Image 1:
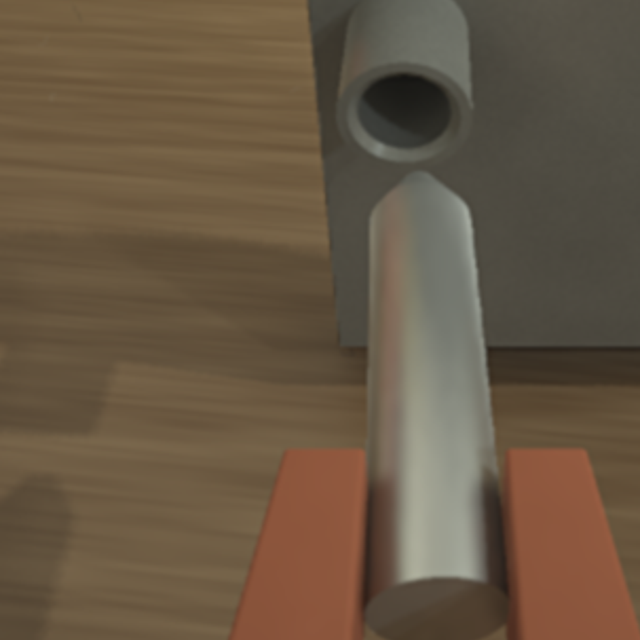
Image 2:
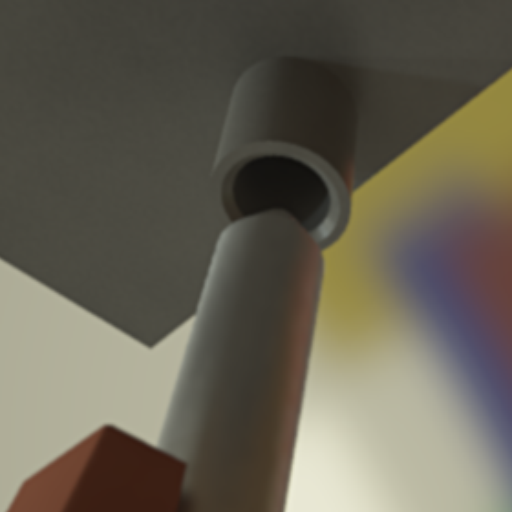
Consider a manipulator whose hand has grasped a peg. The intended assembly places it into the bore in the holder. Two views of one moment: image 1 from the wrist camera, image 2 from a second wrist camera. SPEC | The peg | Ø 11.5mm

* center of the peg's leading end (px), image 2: [279, 222]
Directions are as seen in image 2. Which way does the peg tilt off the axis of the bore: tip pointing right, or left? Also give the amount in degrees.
2° right
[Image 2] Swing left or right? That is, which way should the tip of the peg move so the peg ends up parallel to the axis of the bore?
left
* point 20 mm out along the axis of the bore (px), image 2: [261, 318]
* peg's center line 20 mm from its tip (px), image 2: [251, 346]
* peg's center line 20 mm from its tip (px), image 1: [424, 312]
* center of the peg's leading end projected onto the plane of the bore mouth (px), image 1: [419, 138]
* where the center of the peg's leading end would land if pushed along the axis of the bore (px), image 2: [287, 178]
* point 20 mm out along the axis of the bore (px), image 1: [399, 232]
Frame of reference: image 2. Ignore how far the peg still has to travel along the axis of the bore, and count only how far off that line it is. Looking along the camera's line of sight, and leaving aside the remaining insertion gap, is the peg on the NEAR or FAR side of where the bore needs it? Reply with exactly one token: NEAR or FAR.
NEAR
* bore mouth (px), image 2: [281, 203]
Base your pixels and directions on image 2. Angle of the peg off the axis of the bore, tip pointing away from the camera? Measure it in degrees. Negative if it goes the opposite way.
1
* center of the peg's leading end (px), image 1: [418, 182]
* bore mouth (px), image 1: [404, 118]
